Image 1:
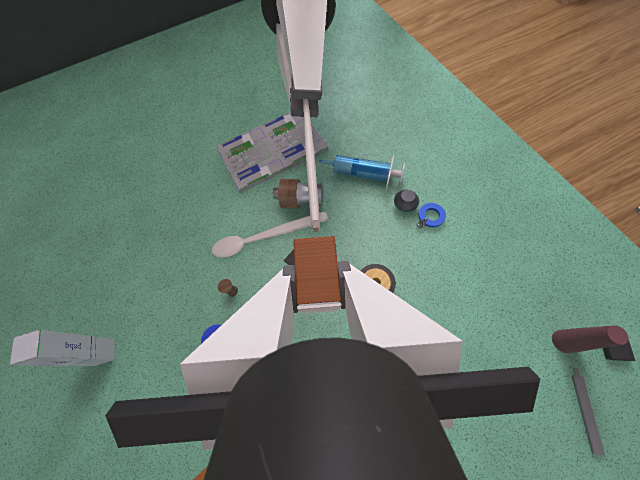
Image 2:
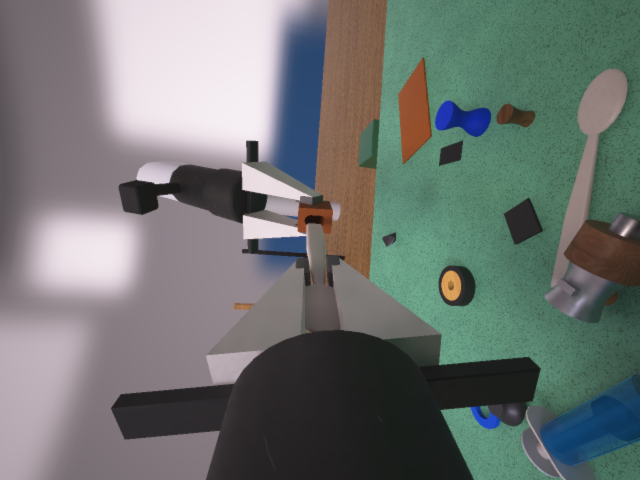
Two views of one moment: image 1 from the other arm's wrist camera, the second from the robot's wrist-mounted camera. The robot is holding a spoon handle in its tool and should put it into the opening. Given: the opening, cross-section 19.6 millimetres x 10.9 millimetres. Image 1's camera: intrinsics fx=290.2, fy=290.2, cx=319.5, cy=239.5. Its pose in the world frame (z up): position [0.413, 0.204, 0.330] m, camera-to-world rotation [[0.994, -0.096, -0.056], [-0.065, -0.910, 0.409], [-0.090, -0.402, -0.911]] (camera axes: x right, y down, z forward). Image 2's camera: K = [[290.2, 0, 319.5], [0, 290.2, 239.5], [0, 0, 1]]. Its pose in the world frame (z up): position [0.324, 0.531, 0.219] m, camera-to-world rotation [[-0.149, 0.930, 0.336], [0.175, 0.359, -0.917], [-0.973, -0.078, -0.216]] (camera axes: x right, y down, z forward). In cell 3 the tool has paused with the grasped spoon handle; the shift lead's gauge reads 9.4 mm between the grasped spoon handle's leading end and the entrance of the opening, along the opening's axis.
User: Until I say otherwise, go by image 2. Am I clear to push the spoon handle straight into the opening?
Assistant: Yes. It's lined up and straight, so slide it straight in.

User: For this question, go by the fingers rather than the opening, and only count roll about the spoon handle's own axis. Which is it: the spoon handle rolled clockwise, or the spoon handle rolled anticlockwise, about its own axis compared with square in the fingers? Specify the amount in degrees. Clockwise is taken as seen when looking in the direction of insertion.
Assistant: 8° clockwise
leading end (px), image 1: (315, 229)
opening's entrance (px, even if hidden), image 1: (314, 245)
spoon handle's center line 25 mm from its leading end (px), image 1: (313, 193)
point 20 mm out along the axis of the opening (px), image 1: (312, 214)
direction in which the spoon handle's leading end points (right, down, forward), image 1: [0.08, 0.96, -0.28]
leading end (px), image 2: (314, 225)
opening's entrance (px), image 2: (315, 221)
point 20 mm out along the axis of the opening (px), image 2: (315, 227)
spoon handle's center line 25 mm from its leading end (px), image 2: (314, 234)
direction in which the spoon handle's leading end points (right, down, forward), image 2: [-0.04, -0.34, 0.94]
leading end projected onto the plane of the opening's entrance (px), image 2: (313, 222)
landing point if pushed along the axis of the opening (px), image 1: (317, 244)

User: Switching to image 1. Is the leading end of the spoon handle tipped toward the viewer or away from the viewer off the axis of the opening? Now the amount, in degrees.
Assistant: 0°
